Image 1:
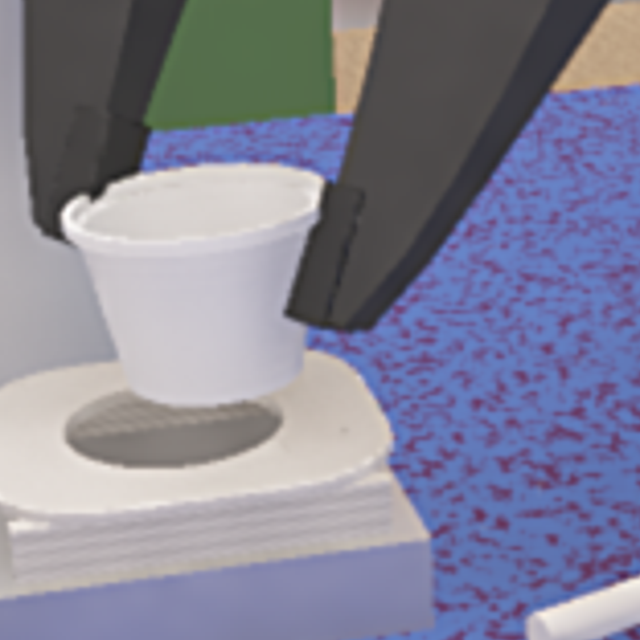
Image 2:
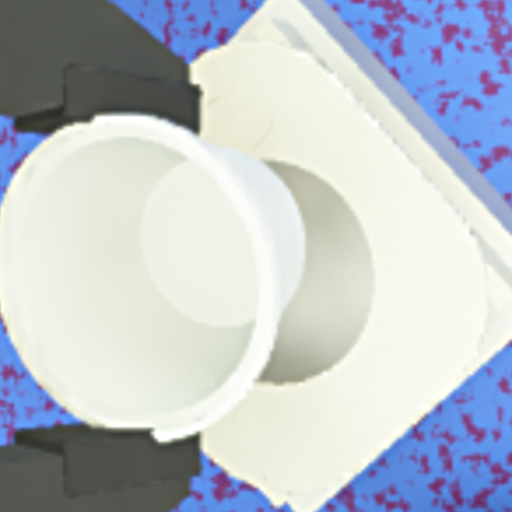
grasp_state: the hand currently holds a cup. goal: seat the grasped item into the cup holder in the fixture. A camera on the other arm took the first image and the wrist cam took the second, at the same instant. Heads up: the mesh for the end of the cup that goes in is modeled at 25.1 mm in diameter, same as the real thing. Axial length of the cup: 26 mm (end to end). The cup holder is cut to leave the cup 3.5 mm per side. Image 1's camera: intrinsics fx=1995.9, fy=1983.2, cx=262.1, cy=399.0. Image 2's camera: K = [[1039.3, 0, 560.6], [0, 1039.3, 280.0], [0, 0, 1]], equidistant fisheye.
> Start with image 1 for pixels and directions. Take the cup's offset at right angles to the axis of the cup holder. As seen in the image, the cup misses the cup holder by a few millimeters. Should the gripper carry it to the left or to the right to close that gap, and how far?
To the left, 6.7 mm

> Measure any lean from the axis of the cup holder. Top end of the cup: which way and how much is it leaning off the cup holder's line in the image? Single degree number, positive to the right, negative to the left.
-1.9°
